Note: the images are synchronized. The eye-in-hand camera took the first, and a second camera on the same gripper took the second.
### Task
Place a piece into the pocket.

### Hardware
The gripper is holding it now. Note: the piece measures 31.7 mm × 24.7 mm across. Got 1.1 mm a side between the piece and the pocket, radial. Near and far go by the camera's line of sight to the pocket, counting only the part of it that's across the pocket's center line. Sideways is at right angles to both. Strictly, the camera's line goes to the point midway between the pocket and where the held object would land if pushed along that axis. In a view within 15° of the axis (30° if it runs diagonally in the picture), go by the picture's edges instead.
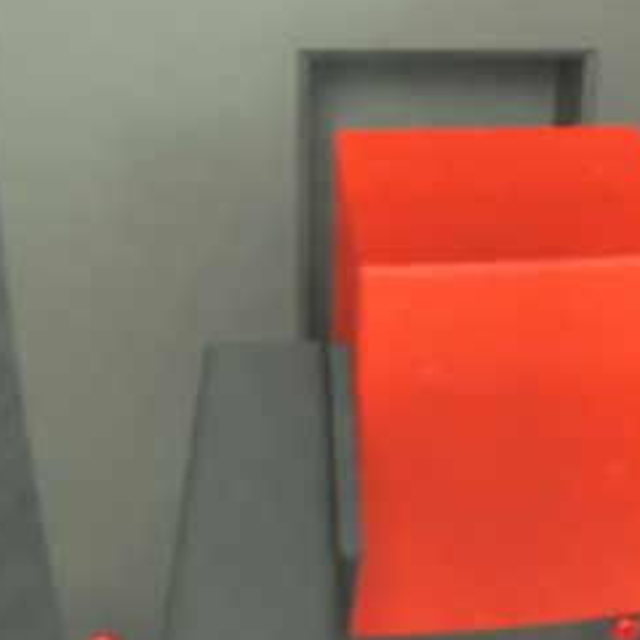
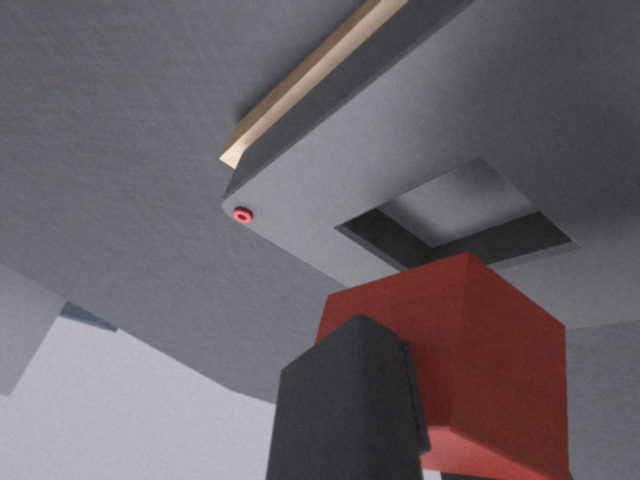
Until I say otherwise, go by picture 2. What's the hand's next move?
It's lined up and straight, so push it straight in.
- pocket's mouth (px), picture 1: (443, 224)
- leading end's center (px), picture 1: (475, 299)
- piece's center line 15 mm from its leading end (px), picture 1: (511, 397)
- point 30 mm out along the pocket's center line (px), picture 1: (503, 397)
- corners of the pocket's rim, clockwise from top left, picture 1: (309, 61), (588, 60), (555, 361), (307, 370)
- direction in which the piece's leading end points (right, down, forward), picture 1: [-0.03, -0.27, 0.96]
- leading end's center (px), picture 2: (436, 307)
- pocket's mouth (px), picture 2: (447, 236)
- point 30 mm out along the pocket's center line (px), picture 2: (428, 393)
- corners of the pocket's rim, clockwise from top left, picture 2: (340, 228), (479, 161), (573, 246), (426, 286)
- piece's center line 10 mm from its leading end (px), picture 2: (429, 362)
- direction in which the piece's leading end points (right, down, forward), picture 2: [0.25, -0.82, 0.51]
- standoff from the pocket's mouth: 15.2 mm
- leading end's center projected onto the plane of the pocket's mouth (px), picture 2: (445, 235)
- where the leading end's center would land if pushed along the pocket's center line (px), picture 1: (448, 224)
